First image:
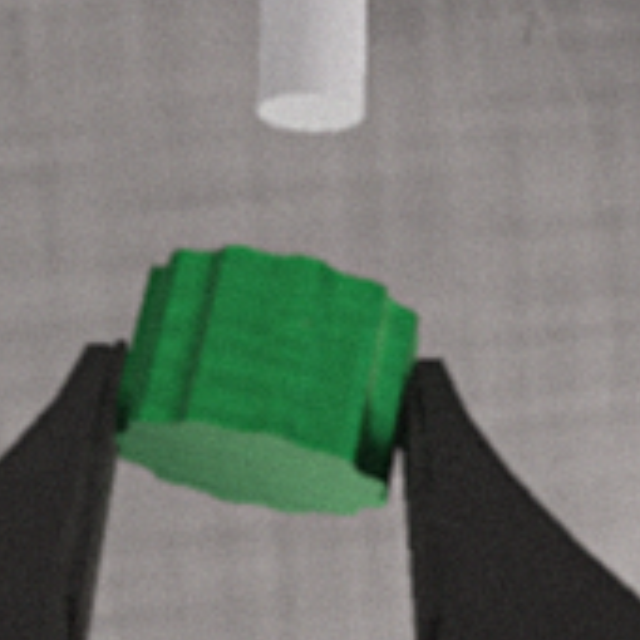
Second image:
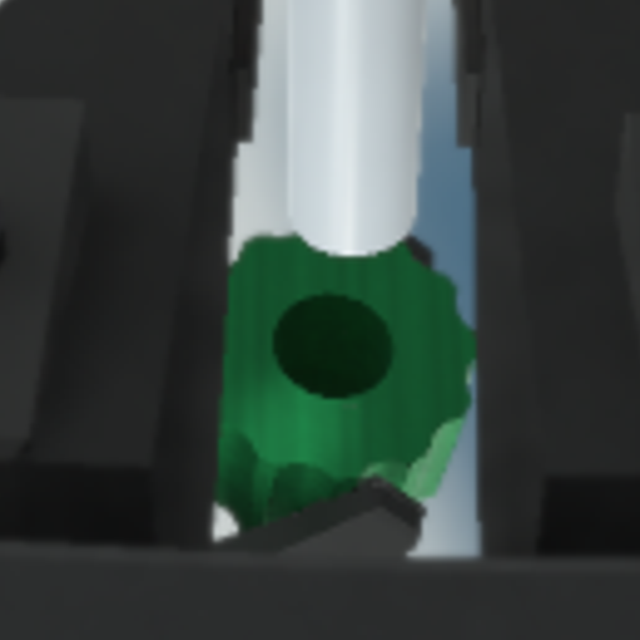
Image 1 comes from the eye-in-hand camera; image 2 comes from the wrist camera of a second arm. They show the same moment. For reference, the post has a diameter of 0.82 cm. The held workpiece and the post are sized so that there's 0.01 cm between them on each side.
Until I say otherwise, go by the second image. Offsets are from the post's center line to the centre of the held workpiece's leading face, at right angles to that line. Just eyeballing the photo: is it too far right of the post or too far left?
It's too far left.
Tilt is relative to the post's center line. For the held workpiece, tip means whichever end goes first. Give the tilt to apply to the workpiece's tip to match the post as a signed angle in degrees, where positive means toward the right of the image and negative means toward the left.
-7°
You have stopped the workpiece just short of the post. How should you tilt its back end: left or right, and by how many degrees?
Right, 7°
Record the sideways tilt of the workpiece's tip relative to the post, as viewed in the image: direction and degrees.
Right, 7°
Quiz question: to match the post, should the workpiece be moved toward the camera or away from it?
Toward it
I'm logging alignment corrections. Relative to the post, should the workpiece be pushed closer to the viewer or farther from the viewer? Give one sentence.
It should be pushed closer to the viewer.
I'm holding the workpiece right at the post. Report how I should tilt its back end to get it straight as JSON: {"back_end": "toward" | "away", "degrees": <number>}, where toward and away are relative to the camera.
{"back_end": "toward", "degrees": 10}
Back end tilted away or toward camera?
away
